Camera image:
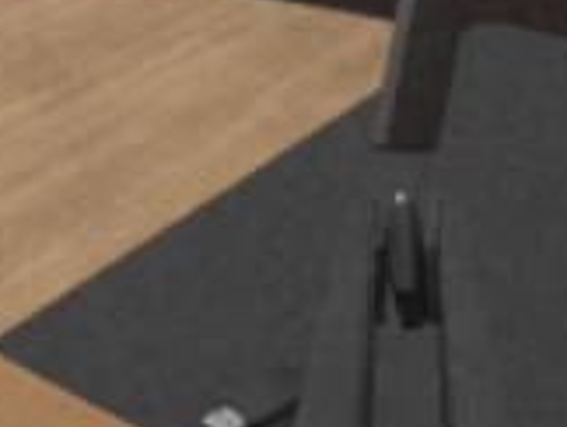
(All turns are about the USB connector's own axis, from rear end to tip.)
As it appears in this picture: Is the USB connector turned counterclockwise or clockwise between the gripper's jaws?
counterclockwise
